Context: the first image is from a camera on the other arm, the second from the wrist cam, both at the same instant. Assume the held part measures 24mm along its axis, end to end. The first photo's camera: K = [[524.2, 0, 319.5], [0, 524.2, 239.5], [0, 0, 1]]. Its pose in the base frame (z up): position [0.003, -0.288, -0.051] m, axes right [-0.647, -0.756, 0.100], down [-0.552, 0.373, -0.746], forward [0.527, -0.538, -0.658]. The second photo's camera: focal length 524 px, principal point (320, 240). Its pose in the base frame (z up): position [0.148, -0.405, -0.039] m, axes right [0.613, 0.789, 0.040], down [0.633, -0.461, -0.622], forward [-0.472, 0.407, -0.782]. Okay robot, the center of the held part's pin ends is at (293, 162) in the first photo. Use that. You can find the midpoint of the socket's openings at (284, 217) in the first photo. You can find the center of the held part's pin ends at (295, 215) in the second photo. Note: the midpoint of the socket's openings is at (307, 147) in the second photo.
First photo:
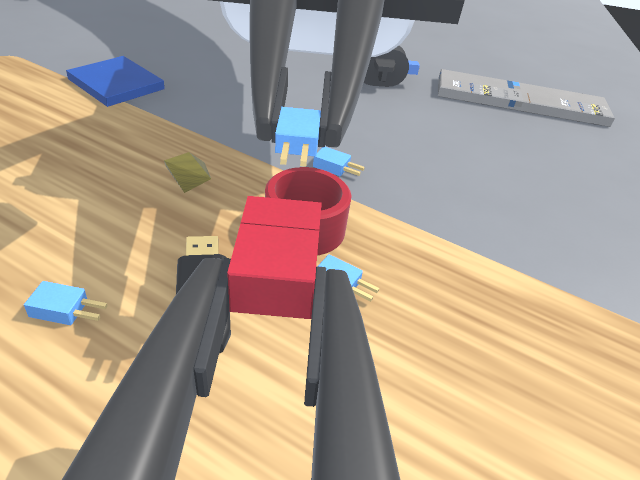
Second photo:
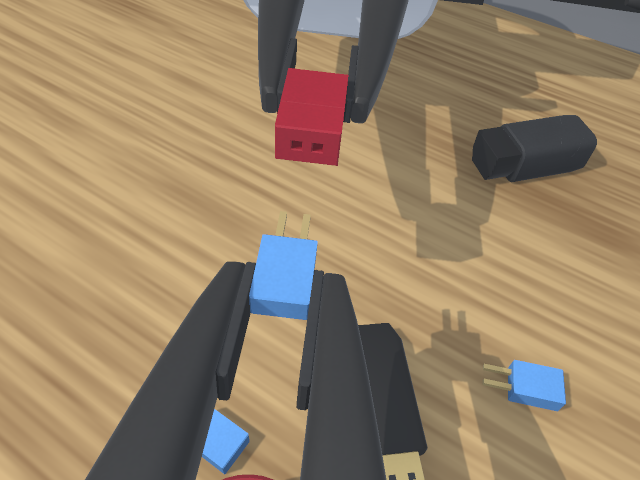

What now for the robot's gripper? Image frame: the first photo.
It's lined up and straight, so push it straight in.
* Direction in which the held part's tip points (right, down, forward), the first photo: [-0.05, 0.66, -0.75]
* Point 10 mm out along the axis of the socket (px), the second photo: (302, 175)
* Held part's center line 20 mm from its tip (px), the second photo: (281, 293)
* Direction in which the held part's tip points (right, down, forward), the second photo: [0.10, -0.78, 0.62]
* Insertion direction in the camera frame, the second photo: [0.10, -0.78, 0.62]
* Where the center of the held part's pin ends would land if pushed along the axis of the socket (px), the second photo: (307, 147)
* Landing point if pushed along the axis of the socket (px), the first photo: (284, 217)
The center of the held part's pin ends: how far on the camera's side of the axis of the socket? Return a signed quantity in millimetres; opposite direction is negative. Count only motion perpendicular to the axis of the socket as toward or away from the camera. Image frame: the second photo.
0.0
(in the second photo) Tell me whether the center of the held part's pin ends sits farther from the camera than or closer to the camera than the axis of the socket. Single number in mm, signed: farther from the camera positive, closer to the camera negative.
0.0
